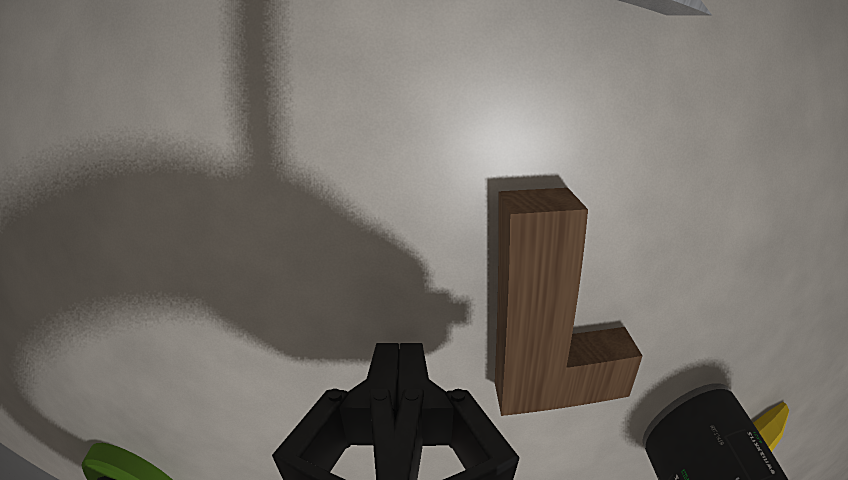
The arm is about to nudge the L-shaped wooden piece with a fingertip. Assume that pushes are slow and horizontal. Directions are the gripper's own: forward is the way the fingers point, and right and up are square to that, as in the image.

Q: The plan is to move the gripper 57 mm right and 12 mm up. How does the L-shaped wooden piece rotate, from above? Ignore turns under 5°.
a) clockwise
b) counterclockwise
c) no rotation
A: c
